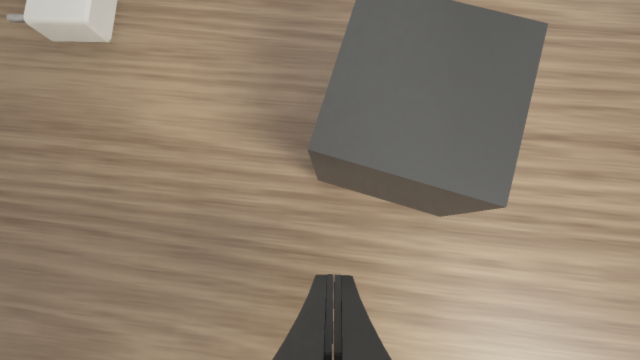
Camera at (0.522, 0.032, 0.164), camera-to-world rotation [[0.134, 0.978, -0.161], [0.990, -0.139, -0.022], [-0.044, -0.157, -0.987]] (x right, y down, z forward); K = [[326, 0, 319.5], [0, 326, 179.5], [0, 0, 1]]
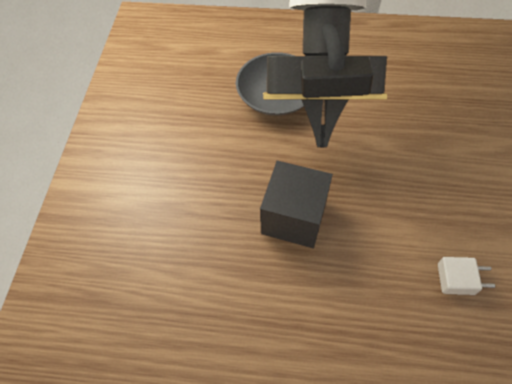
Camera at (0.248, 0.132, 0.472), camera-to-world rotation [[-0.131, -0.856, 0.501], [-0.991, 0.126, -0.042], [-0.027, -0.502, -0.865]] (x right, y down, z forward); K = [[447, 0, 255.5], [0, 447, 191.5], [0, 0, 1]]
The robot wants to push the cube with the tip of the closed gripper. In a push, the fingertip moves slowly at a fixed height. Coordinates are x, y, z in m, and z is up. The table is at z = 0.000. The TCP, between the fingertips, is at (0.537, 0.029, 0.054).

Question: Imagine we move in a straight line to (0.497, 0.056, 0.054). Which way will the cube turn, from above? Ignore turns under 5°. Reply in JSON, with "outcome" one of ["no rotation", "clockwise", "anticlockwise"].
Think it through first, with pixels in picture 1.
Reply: The push goes from (333, 280) to (394, 150).
In picture 1, it goes mostly up.
The center of mass is at (408, 118). Projected to the push's height, it's at (422, 96).
The push's line passes through the center of mass.
Pushing up, through the center of mass, slides it with almost no turn.
Answer: {"outcome": "no rotation"}

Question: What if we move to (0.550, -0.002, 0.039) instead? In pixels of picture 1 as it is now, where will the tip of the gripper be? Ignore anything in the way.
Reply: (254, 323)

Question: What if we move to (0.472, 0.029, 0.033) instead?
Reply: (312, 113)

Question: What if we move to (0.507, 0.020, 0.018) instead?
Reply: (303, 202)

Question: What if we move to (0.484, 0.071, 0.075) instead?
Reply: (453, 78)

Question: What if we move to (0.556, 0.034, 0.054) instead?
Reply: (357, 340)

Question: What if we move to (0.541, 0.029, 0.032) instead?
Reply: (335, 281)

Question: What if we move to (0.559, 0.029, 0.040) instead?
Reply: (342, 337)

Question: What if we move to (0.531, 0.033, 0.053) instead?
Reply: (343, 260)
